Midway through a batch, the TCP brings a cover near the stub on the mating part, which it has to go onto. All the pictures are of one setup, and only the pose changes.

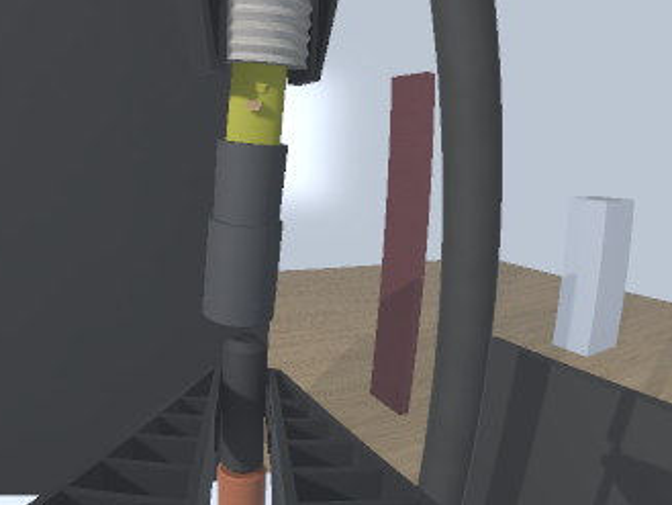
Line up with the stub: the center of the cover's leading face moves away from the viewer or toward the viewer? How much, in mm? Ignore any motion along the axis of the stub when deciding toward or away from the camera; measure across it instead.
Toward, 4.7 mm

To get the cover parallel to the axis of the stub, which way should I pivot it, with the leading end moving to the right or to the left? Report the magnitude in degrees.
Right, 3°

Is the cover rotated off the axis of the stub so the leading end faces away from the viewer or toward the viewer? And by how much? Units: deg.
Away, 5°
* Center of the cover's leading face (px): (238, 314)
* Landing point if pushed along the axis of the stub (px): (237, 331)

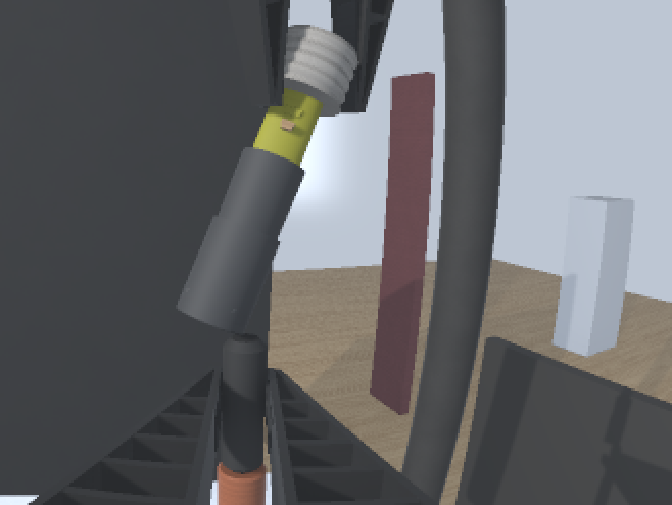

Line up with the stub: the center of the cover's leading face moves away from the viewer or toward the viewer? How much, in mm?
Toward, 1.5 mm

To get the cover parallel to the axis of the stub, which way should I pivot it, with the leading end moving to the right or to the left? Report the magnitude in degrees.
Right, 21°

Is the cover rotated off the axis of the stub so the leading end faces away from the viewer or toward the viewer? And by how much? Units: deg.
Toward, 13°
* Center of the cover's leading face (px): (209, 321)
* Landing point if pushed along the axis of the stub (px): (209, 335)

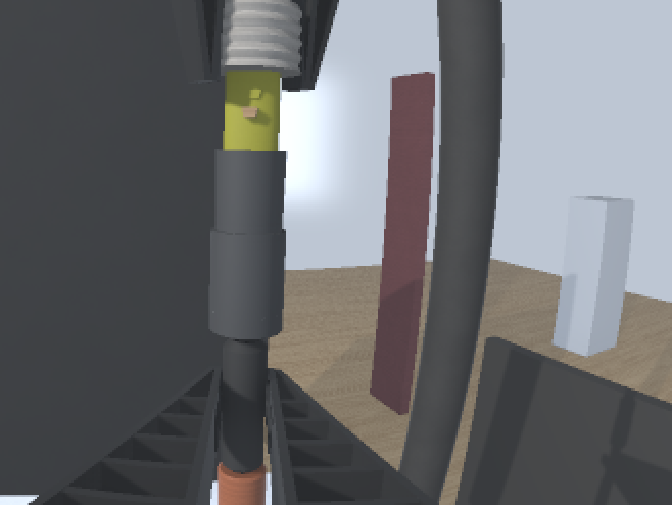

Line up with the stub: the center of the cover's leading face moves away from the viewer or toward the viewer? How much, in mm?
0.0 mm

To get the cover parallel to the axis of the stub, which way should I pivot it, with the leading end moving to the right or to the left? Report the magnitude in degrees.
0°

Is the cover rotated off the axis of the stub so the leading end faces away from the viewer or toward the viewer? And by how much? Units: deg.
0°
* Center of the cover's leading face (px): (245, 328)
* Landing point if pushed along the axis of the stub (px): (245, 338)

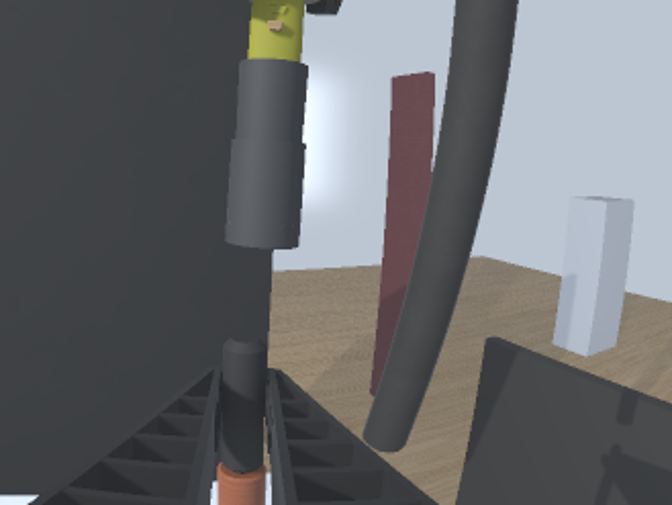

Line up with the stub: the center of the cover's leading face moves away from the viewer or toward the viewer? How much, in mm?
Toward, 2.0 mm

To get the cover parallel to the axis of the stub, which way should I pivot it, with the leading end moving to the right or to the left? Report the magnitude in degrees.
Right, 2°

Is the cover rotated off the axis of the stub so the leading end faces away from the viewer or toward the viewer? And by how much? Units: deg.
Toward, 2°
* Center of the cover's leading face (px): (262, 244)
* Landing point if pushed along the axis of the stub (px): (259, 335)

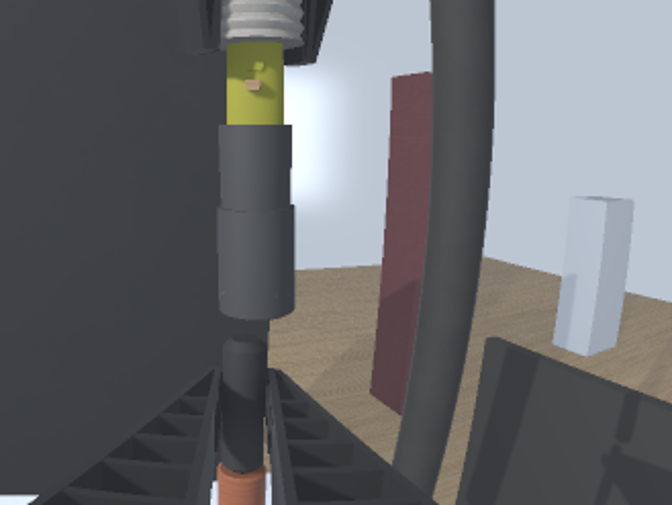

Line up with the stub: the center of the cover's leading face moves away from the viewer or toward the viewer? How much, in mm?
Away, 2.7 mm

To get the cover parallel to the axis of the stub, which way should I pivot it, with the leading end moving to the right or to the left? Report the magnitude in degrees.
Left, 2°

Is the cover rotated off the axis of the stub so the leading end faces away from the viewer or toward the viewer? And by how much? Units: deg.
Away, 2°
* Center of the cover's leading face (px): (257, 308)
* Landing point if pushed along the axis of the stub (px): (255, 342)

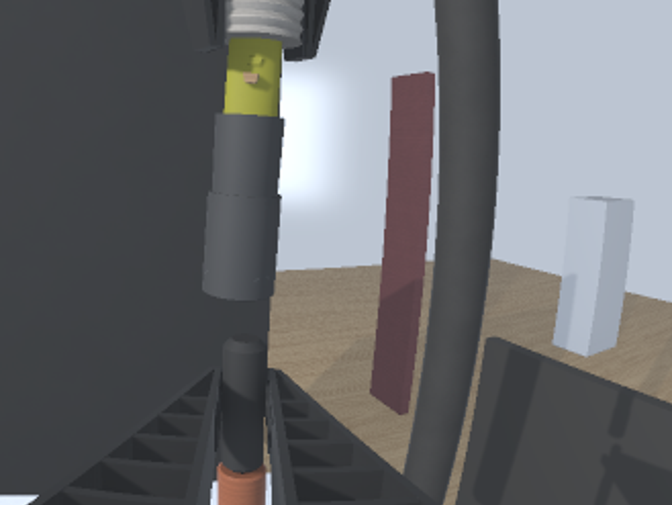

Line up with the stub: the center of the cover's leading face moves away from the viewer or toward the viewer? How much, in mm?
Toward, 4.0 mm

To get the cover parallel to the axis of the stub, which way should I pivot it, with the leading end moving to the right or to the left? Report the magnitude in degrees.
Right, 2°

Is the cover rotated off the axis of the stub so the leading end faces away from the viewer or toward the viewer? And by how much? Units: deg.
0°
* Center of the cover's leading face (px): (238, 291)
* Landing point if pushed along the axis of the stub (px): (237, 332)

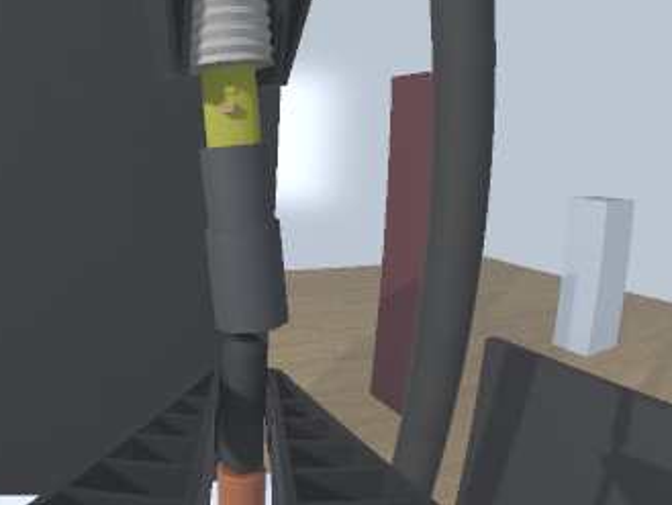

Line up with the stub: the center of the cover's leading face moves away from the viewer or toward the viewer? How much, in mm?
Toward, 0.6 mm

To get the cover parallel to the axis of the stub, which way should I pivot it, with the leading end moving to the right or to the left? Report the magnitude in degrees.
Left, 7°

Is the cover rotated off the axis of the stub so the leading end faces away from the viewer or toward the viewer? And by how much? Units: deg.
0°
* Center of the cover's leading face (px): (252, 322)
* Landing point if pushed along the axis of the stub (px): (252, 337)

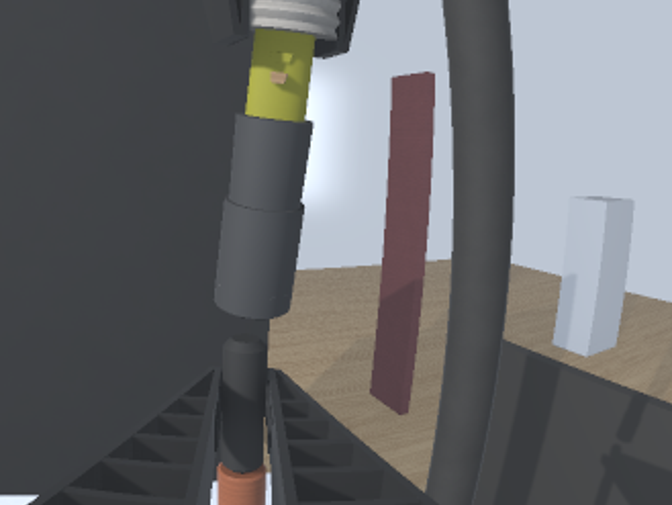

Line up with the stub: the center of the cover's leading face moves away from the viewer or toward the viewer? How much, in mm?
Away, 4.8 mm

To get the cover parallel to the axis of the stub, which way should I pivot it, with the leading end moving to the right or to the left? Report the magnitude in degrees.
Right, 5°

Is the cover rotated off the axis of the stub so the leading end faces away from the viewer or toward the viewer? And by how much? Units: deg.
Away, 8°
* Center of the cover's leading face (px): (252, 303)
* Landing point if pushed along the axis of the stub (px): (250, 345)
